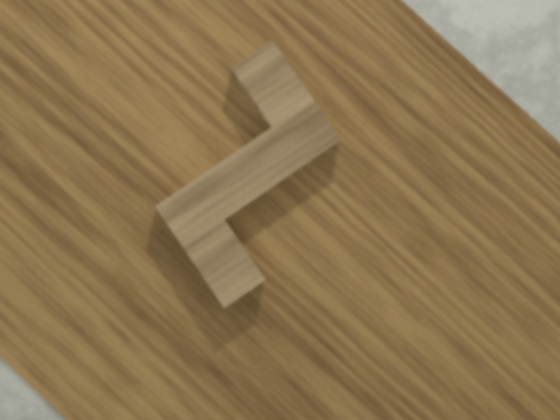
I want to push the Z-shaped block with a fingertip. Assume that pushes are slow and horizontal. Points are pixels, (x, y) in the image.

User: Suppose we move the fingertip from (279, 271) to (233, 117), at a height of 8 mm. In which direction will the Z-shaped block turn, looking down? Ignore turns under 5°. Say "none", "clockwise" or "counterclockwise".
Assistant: none
